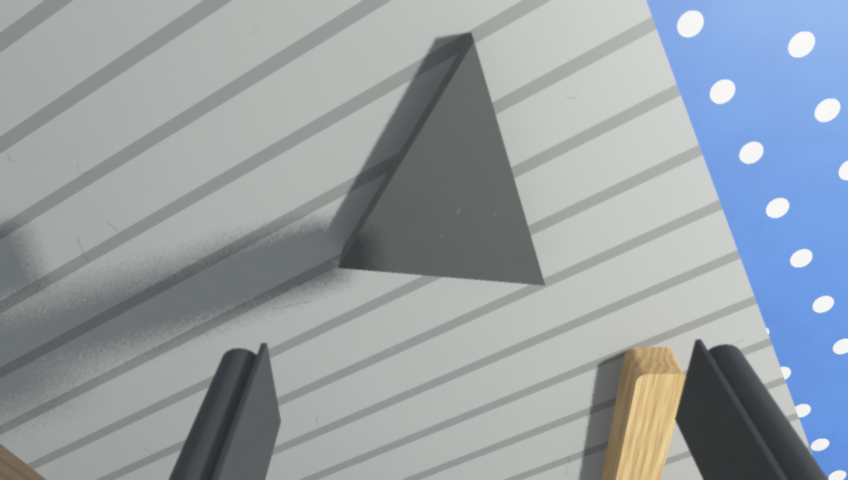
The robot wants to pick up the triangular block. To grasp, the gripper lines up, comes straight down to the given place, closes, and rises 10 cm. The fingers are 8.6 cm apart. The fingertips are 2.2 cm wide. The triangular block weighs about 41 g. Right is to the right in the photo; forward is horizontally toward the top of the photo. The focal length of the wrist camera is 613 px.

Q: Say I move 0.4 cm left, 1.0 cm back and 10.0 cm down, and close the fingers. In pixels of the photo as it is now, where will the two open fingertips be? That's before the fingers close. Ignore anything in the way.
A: [326, 210] and [564, 208]

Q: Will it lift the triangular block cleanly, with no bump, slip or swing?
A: Yes
